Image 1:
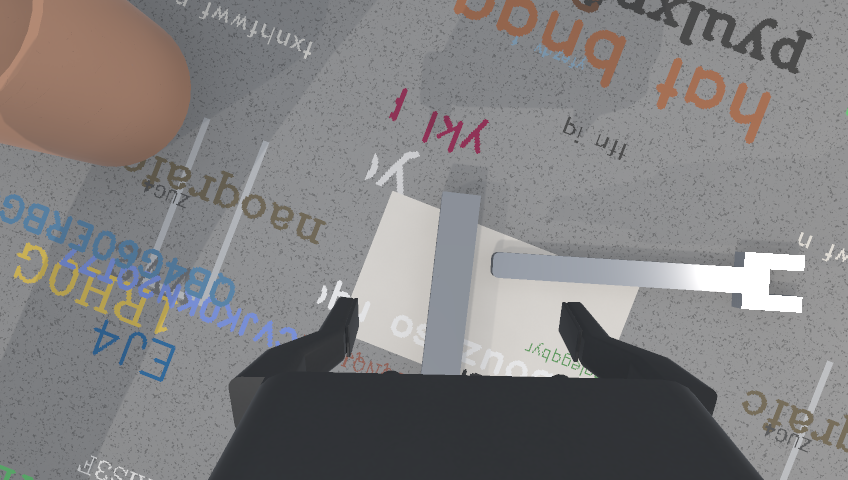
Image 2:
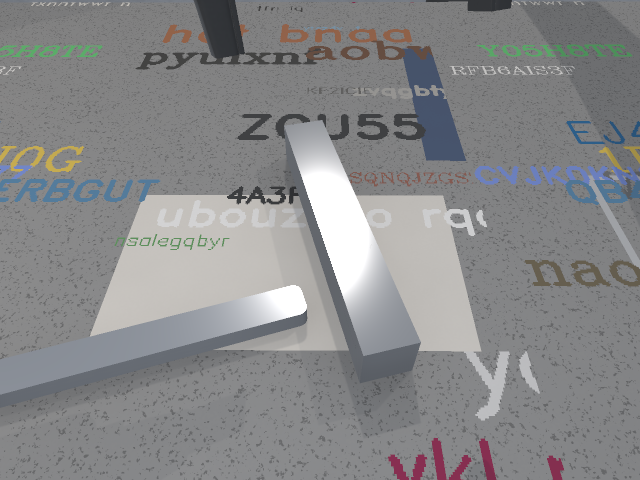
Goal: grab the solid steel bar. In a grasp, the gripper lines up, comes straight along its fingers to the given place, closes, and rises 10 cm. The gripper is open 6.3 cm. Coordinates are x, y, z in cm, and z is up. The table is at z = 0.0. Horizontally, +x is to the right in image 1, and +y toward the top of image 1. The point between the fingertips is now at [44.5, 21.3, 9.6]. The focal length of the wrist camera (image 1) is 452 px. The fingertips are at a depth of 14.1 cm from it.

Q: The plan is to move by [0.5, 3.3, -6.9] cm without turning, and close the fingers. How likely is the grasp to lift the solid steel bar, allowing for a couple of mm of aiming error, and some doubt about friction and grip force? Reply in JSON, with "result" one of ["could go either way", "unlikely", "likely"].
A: {"result": "unlikely"}
